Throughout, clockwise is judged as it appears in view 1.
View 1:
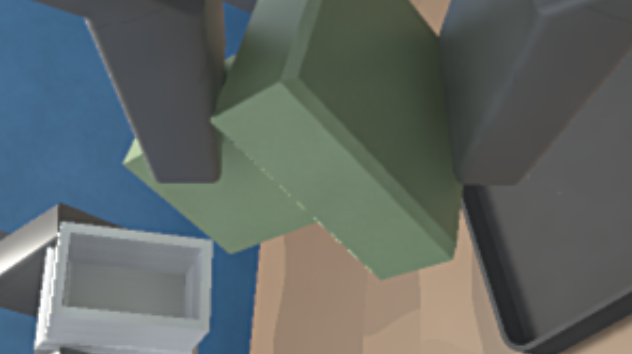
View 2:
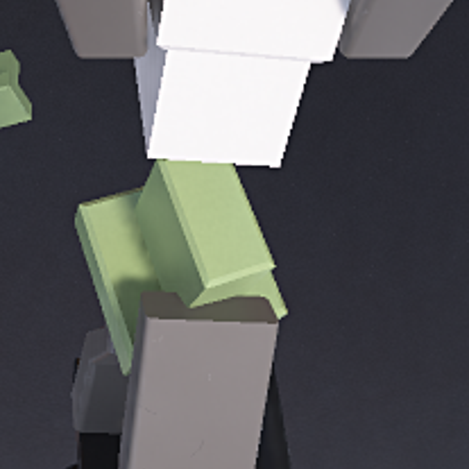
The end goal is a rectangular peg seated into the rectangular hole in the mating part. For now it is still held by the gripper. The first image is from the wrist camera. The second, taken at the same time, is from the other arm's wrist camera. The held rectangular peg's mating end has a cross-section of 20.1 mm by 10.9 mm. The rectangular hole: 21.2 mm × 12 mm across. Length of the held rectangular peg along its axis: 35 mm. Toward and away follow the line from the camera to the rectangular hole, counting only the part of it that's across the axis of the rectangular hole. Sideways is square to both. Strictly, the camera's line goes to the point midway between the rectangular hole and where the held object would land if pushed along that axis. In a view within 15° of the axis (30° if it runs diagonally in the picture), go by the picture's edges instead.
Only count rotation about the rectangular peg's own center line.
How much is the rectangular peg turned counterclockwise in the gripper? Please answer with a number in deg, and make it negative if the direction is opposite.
-18.9
